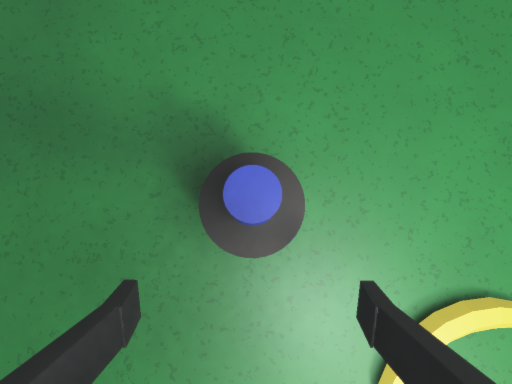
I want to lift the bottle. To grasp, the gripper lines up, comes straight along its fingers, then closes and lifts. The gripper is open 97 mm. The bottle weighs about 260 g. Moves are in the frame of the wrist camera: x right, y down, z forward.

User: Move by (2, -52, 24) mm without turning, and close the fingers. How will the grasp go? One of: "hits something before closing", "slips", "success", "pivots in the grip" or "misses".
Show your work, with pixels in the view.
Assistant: Open fingertips: (159, 182) and (347, 184)
Their height above the table: 131 mm
Way in: clear.
The fingers overlap it by 19 mm from their tips.
Width at the pads: 27 mm
Once gripped, the pads press on it head-on.
Weight: about 260 g
Center of mass: (251, 210)
The pads can hold that.
Answer: success

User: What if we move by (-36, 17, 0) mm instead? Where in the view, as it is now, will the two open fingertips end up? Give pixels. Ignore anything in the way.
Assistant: (57, 337) and (277, 337)

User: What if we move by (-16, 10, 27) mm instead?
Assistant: (127, 302) and (312, 302)
